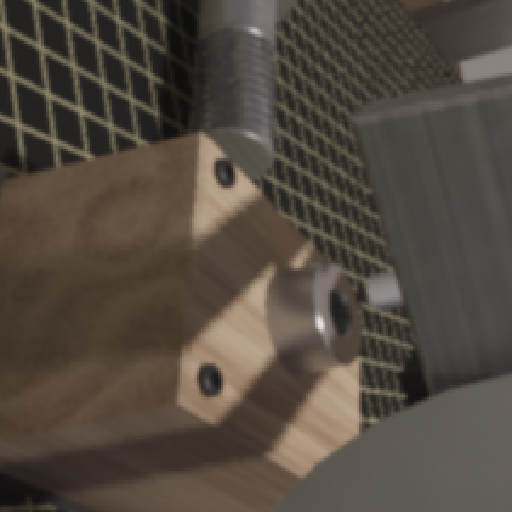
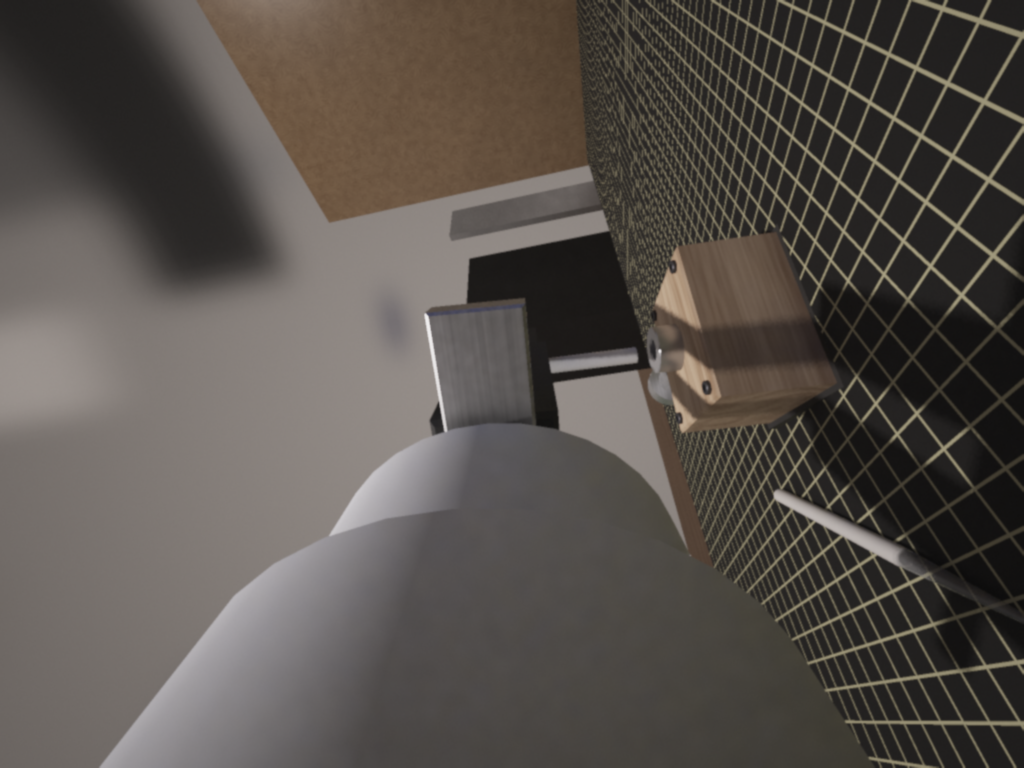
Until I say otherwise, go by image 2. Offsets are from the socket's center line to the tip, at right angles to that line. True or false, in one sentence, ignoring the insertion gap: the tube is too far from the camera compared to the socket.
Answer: True, it is too far from the camera.
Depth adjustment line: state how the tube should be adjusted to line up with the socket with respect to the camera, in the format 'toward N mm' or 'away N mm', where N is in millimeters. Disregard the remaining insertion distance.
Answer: toward 2.1 mm
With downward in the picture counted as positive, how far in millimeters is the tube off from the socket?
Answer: +1.1 mm
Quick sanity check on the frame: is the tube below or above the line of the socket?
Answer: Below
